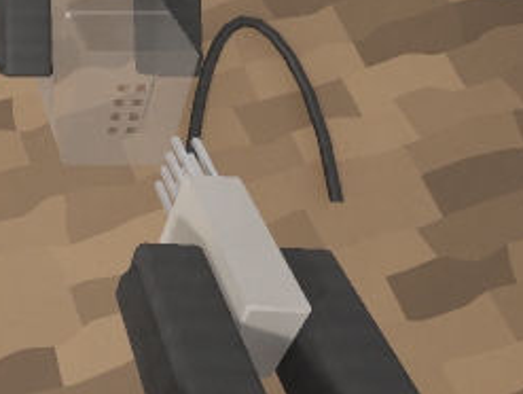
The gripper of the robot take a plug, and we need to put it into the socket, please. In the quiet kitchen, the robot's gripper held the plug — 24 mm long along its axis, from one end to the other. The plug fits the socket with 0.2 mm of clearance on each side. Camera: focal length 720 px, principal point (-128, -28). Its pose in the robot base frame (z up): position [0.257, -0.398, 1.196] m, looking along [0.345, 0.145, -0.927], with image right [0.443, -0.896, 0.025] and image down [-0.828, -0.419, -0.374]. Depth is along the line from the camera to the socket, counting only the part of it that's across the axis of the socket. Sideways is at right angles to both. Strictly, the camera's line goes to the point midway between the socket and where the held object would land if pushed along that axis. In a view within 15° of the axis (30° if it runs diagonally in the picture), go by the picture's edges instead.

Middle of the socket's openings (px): (127, 110)
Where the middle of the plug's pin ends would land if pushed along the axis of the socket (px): (149, 109)
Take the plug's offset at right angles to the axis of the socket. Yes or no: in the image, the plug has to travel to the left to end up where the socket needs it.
Yes
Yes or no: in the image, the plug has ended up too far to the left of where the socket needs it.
No
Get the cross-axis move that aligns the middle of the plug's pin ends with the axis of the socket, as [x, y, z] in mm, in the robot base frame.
[-1.5, 2.6, -0.3]
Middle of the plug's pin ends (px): (176, 162)
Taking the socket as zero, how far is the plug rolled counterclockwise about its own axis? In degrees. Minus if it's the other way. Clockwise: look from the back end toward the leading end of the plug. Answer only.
-4
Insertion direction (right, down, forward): [-0.01, -0.51, 0.86]
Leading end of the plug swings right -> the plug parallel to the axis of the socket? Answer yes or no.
No
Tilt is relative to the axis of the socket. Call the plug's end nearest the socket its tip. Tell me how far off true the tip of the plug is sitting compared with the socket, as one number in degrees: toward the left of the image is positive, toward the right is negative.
-2°
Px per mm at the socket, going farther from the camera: 5.4
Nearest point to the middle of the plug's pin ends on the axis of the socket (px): (151, 163)
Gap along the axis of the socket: 9.9 mm
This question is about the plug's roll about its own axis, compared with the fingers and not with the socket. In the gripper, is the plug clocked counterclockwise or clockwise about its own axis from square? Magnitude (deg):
3° clockwise
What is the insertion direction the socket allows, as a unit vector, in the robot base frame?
[0.71, 0.35, -0.61]
